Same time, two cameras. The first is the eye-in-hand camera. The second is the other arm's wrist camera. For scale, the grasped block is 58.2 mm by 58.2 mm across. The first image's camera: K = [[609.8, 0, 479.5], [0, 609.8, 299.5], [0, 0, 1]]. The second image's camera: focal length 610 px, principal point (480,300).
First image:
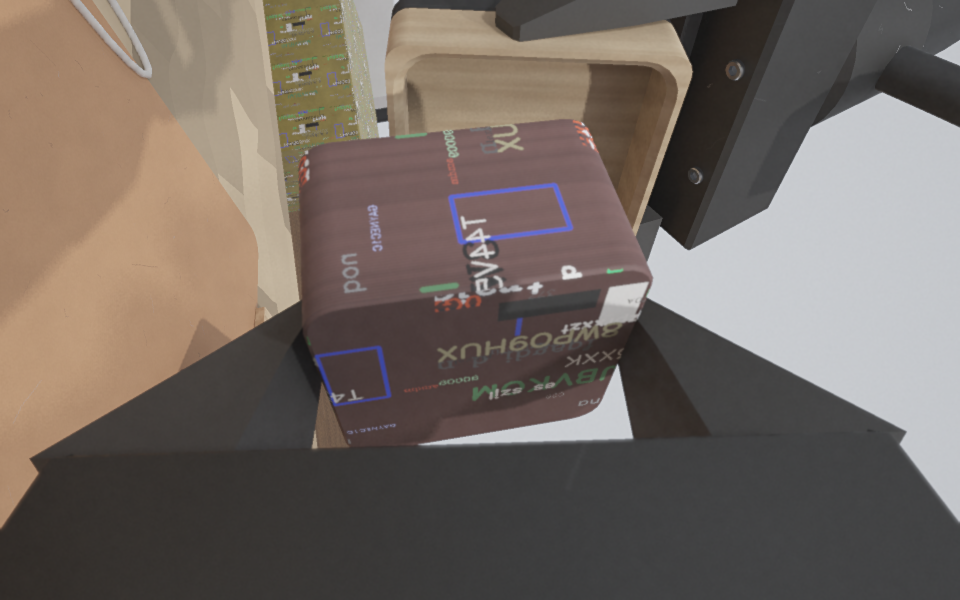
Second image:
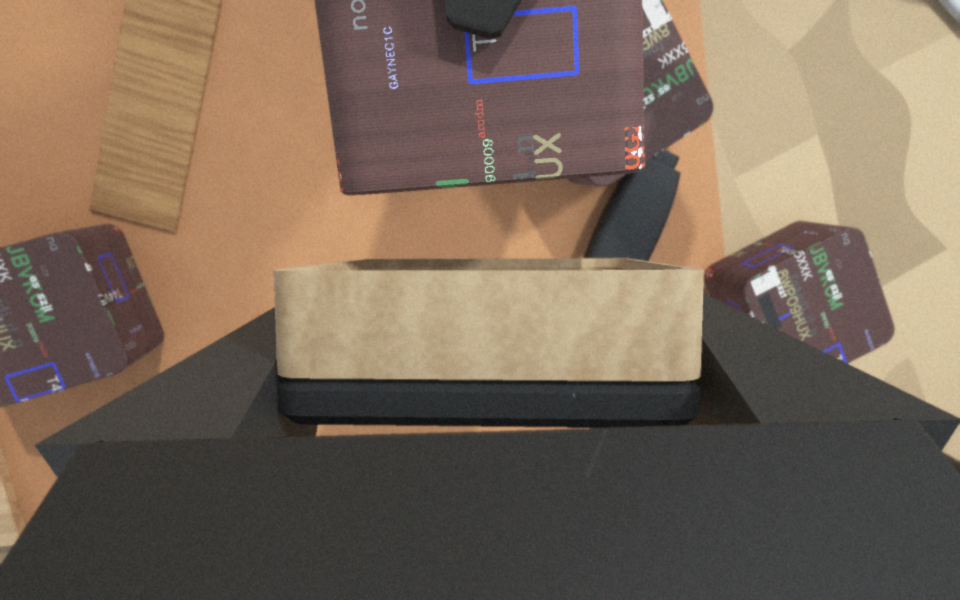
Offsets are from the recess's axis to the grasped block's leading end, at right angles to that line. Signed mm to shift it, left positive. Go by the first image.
-18.5 mm
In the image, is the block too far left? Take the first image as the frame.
Yes
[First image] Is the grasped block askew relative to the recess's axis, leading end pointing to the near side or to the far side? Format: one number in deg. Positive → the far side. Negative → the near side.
-5
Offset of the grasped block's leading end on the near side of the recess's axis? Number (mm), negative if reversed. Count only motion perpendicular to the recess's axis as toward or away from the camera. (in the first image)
1.3
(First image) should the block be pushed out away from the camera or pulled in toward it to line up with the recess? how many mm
pushed out away from the camera, 1.3 mm
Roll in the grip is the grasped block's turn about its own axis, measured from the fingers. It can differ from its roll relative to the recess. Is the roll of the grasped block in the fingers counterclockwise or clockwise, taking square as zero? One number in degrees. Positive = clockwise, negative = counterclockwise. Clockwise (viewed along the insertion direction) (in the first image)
1
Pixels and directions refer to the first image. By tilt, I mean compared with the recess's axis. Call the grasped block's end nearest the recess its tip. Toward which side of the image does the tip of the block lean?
Left
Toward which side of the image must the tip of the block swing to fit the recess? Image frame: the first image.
Right
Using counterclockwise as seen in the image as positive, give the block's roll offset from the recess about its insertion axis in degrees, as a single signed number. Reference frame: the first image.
2
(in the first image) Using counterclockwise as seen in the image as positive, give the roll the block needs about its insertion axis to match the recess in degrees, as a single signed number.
-2
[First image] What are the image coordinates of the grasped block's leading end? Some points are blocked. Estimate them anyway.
(449,231)
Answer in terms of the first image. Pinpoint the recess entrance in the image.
(525,176)
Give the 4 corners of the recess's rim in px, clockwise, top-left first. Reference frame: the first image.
(400,60), (677,71), (615,260), (410,255)
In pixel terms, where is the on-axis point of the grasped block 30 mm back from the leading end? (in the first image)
(473,342)
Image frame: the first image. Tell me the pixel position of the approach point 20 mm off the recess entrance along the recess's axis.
(531,233)
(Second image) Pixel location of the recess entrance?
(491,263)
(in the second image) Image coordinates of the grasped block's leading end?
(490,175)
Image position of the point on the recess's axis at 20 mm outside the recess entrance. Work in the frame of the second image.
(490,161)
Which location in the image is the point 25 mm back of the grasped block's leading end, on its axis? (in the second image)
(481,58)
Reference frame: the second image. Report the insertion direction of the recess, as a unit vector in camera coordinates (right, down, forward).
[0.00, 1.00, 0.09]
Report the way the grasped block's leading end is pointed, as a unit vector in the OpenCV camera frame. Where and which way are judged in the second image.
[0.08, 0.96, 0.26]
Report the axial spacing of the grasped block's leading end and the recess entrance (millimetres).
19.3 mm
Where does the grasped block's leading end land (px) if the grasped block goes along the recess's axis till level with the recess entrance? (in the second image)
(490,260)
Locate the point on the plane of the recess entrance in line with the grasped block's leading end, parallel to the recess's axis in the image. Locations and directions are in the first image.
(450,176)
